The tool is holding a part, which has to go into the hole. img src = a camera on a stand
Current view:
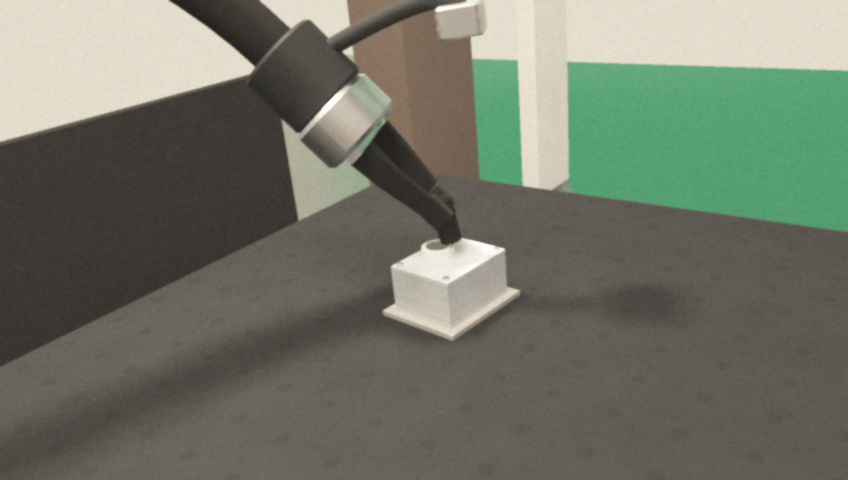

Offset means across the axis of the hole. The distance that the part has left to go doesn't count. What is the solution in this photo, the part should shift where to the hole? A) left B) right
A

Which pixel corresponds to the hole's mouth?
[437, 245]

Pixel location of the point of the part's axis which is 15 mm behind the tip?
[446, 224]

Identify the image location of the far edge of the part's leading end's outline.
[450, 236]

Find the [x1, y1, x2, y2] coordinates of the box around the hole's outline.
[425, 241, 449, 250]

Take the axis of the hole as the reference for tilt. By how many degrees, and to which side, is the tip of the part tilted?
11° to the right

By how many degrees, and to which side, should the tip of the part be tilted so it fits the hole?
11° to the left

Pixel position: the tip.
[451, 240]

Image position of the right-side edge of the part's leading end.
[461, 237]

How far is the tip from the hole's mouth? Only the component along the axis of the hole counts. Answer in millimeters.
3.1 mm
